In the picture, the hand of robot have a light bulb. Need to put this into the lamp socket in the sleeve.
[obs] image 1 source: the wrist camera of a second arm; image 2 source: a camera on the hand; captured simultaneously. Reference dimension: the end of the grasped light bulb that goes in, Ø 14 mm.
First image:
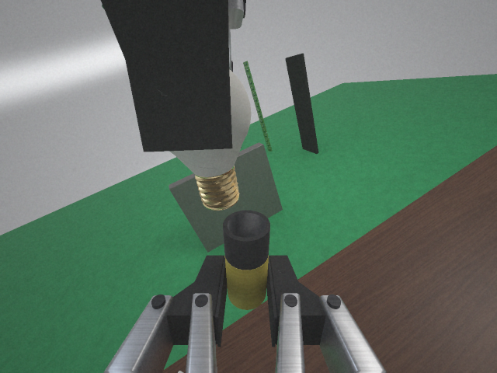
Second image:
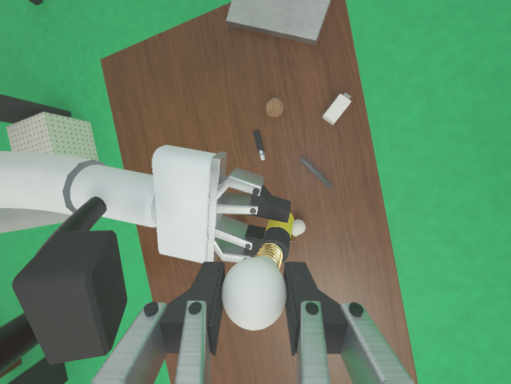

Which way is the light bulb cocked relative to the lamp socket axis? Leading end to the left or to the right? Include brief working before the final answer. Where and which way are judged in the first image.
Leading end at (221, 199)
10 mm back along its center line: (215, 176)
If it were straight, that would be at (219, 174)
The difference has a component of 3.3 px to the left
At about 2.94 px/mm, that's 3.3 / 2.94 = 1.1 mm
Its tail end leans asin(1.1 / 10) = 6° that way, so its leading end points to the right
So: Right

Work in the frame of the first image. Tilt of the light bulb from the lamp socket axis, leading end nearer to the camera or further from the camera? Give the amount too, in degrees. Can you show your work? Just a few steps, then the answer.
Leading end at (221, 199)
10 mm back along its center line: (215, 176)
If it were straight, that would be at (219, 174)
The difference has a component of 1.0 px nearer to the camera
At about 1.28 px/mm, that's 1.0 / 1.28 = 0.8 mm
Its tail end leans asin(0.8 / 10) = 5° that way, so its leading end points further from the camera
So: Further, 5°

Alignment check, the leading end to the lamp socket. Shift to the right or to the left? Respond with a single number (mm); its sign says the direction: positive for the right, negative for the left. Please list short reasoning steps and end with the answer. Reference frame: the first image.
Leading end at (221, 199), lamp socket at (246, 224)
Gap along the axis ≈ 12.2 mm
Pushed straight in, it lands at (223, 225)
Its miss has a component of 23.5 px to the left
Scale that way ≈ 2.53 px/mm
Offset = 23.5 / 2.53 = 9.3 mm
So: 9.3

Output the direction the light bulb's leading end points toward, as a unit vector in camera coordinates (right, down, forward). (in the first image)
[0.10, 0.84, 0.54]

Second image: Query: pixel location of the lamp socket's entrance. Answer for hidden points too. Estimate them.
(273, 252)

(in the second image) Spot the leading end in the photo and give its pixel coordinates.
(271, 253)

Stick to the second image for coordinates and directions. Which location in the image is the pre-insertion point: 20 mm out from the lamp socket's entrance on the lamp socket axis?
(267, 275)

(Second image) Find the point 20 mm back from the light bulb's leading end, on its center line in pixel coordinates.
(261, 275)

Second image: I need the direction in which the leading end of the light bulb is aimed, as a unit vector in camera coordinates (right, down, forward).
[0.31, -0.25, 0.92]

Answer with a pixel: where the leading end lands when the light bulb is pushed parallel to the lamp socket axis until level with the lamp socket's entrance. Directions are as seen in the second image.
(274, 240)

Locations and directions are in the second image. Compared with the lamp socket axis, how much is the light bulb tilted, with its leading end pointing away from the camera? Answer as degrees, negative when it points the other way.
6

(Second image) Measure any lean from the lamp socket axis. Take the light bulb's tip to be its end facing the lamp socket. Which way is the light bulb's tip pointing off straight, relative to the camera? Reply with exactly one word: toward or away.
away
